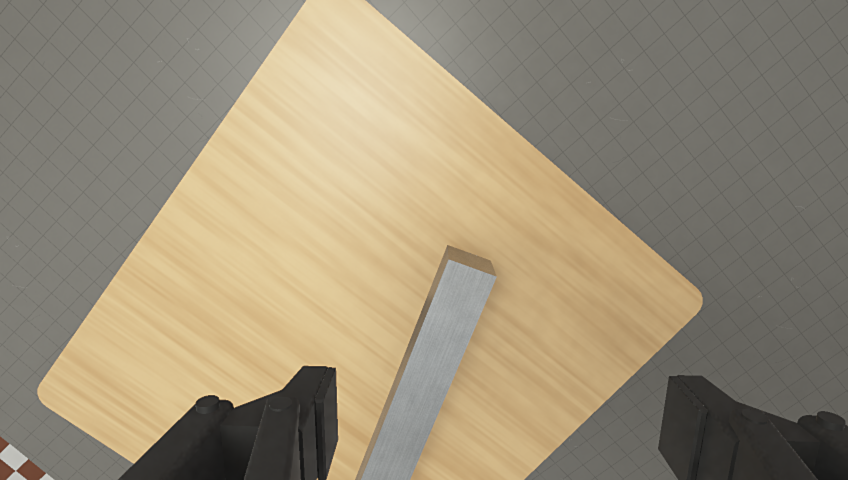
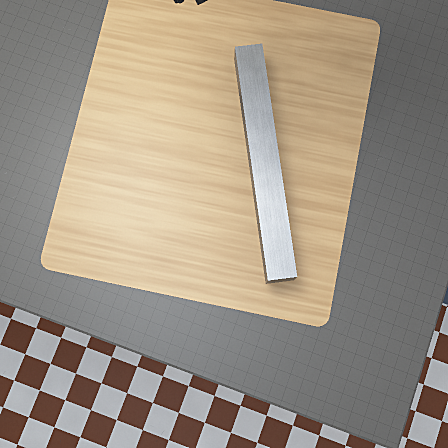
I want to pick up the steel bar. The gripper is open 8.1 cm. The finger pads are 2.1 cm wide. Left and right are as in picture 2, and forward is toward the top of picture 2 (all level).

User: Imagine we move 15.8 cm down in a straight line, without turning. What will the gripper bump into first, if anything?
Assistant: The table
